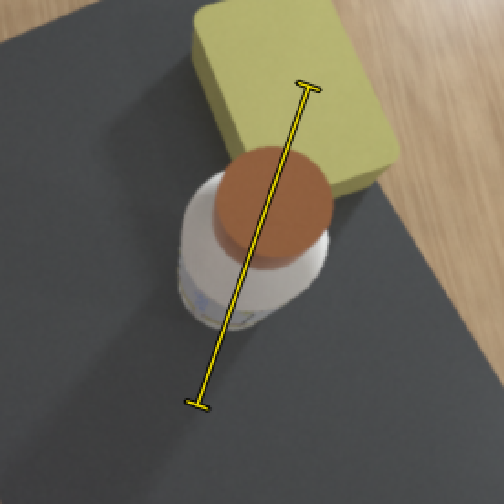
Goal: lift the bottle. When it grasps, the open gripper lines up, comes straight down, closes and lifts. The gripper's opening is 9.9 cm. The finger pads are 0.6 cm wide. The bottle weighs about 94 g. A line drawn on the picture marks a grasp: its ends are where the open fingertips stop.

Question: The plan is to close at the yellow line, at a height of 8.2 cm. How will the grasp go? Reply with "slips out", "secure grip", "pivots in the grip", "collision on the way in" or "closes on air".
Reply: secure grip
